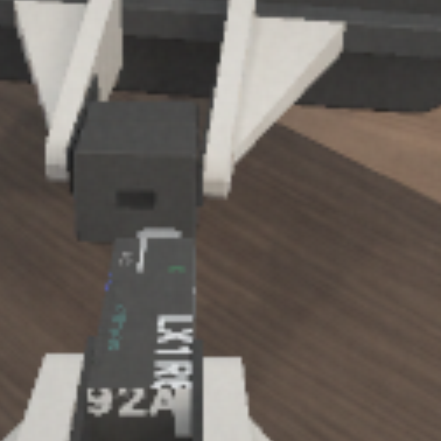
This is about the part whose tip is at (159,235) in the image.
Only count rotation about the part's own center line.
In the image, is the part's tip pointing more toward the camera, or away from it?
Away
